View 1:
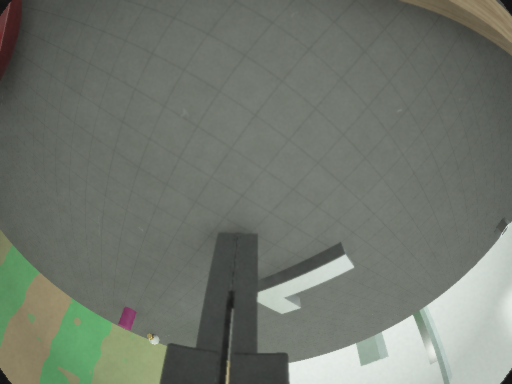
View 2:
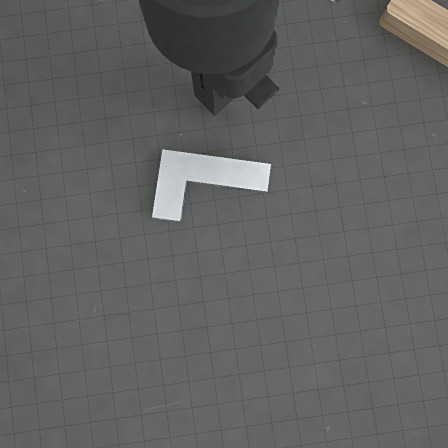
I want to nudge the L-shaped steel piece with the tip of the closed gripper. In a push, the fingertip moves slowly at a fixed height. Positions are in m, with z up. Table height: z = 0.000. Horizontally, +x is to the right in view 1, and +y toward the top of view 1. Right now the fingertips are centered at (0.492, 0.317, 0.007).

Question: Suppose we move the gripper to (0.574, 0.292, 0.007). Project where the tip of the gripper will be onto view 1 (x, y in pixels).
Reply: (350, 263)

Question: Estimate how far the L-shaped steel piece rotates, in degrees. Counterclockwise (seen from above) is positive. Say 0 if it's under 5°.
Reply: -30

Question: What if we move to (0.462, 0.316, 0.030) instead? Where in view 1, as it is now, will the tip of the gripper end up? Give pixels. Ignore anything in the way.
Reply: (181, 274)

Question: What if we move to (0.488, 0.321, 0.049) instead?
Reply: (222, 305)

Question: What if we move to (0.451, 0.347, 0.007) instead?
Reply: (163, 203)
